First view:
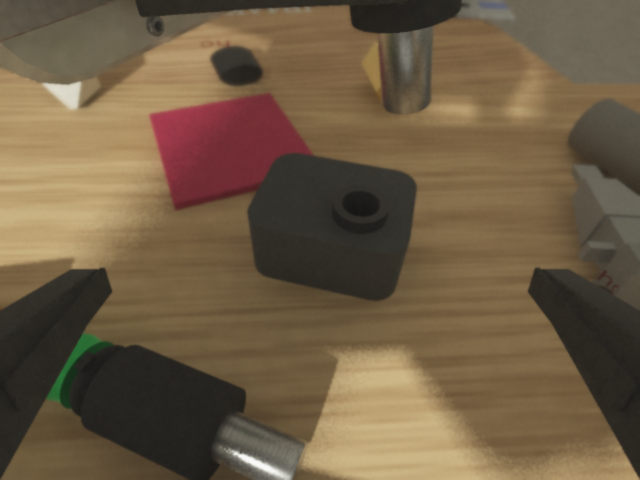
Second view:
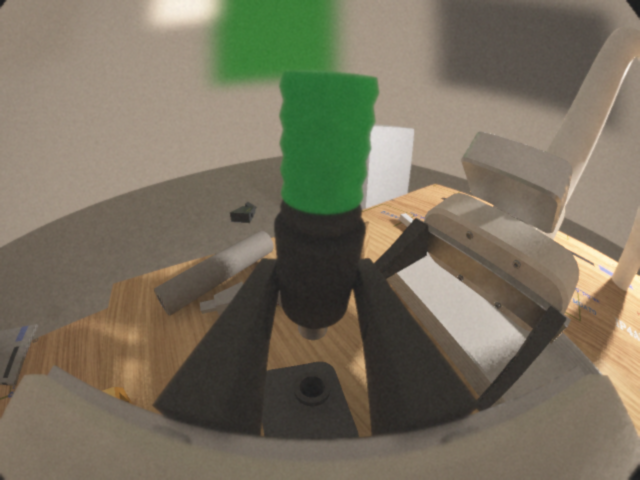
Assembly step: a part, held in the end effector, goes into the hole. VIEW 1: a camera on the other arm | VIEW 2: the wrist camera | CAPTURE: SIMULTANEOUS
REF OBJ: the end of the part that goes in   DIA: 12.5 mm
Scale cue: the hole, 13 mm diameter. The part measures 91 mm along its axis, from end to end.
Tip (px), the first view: x=406, y=103
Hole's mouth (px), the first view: x=361, y=203
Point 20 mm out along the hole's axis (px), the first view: x=368, y=153
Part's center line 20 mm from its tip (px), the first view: x=404, y=18
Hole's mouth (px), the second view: x=312, y=386
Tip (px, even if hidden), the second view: x=312, y=327
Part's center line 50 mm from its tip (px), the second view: x=319, y=236
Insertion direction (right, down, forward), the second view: [0.00, 0.87, 0.49]
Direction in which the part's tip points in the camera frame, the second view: [-0.05, 0.75, 0.66]
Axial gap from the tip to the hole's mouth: 39 mm
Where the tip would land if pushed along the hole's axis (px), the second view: x=313, y=373
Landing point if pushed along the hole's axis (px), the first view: x=383, y=213

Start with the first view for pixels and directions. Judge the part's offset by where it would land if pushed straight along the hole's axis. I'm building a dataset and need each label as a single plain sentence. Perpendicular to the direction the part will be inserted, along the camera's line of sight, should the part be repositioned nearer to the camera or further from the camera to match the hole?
It should be repositioned further from the camera.

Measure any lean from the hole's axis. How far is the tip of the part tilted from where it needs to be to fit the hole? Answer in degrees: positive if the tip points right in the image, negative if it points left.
+12°

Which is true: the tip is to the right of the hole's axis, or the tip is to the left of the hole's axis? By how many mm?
Right, 8 mm

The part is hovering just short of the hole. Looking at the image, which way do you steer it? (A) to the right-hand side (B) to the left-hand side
B
